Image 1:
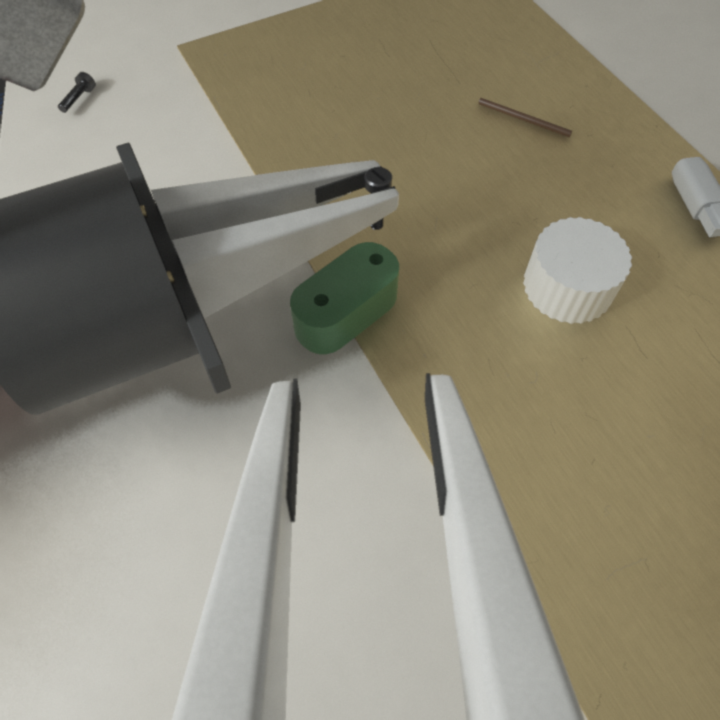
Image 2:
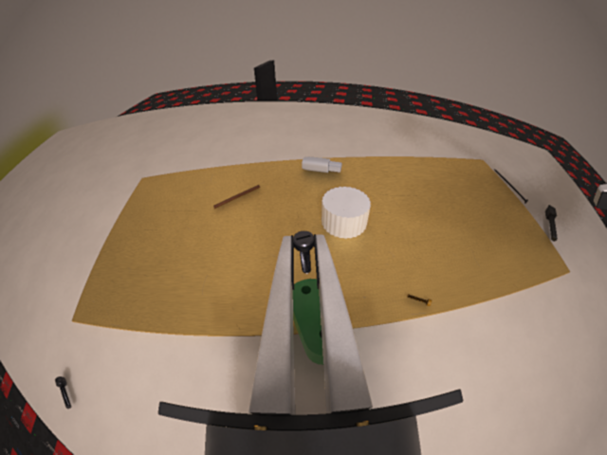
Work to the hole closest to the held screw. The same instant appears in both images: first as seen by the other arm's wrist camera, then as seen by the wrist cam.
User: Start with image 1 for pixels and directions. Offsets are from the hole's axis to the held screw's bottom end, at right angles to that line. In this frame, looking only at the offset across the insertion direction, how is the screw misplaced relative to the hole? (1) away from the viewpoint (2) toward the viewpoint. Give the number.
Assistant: 2
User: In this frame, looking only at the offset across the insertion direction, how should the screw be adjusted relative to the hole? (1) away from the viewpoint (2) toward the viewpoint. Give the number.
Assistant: 1
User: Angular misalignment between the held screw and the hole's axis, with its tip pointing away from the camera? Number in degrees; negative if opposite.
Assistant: -3
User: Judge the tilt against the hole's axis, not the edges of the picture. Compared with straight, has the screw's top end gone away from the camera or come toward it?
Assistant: Away
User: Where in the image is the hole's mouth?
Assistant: [376, 259]
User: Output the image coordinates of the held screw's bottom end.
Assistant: [376, 225]
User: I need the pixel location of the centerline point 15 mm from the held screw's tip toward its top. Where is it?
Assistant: [377, 200]
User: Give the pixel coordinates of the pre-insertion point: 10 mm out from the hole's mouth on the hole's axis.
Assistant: [376, 245]
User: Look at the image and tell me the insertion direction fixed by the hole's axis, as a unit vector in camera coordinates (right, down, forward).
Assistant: [0.00, 0.49, 0.87]
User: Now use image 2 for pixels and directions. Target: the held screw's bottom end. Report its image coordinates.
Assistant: [306, 269]
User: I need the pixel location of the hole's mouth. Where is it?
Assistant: [306, 289]
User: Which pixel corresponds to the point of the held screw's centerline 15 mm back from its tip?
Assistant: [305, 254]
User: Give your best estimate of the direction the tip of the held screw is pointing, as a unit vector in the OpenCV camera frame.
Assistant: [0.07, 0.71, 0.70]
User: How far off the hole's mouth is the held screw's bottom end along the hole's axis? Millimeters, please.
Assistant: 24.9 mm
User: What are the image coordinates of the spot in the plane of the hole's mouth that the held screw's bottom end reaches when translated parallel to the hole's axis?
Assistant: [307, 290]
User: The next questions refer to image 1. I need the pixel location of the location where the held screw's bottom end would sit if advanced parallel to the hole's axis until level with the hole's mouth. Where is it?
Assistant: [375, 260]
